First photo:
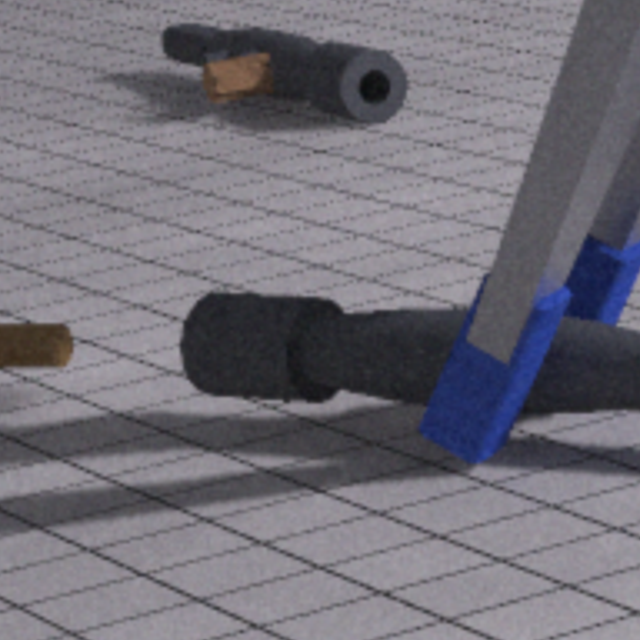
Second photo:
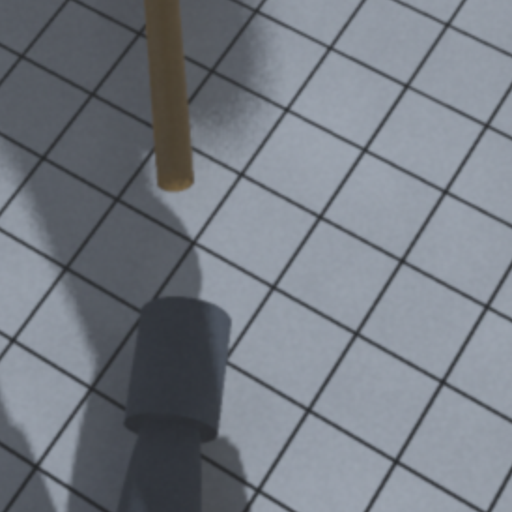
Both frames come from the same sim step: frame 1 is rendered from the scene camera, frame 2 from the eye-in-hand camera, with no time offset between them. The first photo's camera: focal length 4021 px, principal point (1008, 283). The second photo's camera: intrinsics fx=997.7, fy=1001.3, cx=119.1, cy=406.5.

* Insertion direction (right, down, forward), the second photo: [-0.05, -0.94, 0.33]
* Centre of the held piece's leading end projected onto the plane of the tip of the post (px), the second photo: (175, 181)
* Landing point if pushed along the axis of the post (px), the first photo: (61, 345)
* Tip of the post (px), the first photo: (61, 345)
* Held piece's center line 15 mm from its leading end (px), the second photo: (170, 427)
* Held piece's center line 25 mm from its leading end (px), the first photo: (390, 354)
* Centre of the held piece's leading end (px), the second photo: (186, 315)
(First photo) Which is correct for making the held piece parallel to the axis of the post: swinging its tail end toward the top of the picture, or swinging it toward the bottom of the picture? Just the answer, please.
Up
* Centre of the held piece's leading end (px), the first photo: (213, 343)
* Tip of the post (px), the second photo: (175, 182)
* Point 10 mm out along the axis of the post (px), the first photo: (138, 344)
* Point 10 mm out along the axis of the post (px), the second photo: (180, 248)
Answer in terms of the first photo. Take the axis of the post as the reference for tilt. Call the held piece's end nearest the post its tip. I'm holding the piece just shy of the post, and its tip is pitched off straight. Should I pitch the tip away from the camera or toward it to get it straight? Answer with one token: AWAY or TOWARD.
TOWARD
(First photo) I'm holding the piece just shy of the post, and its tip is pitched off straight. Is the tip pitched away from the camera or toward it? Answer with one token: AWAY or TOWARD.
AWAY
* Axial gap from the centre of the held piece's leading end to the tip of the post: 19.5 mm
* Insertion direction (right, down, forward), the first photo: [-0.95, 0.01, 0.32]
